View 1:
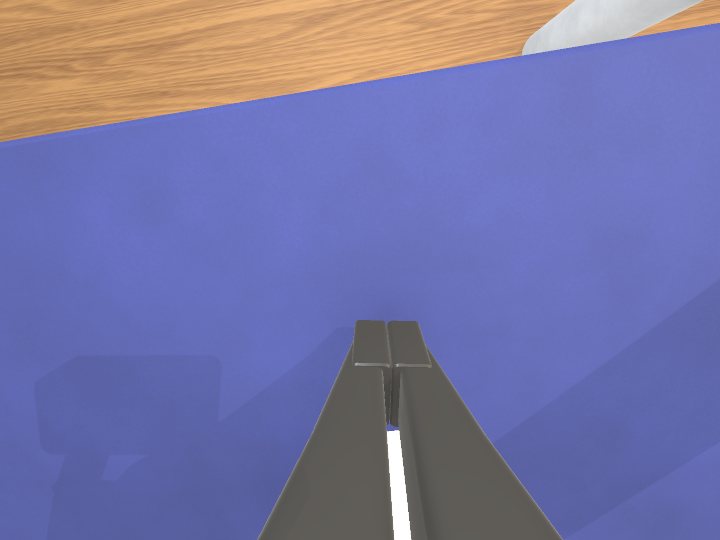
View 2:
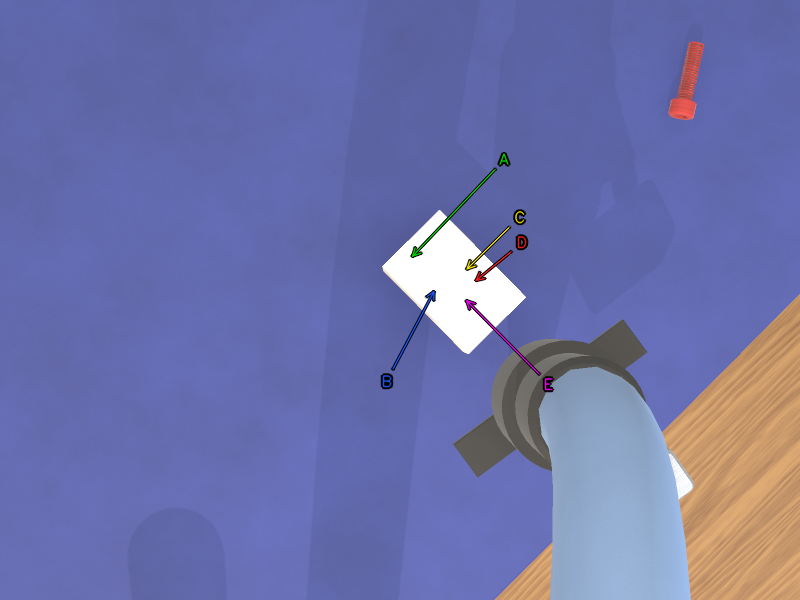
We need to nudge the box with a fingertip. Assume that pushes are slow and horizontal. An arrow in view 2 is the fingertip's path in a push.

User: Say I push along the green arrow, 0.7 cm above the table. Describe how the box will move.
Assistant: It slides, and turns counterclockwise by about 45° (seen from above).
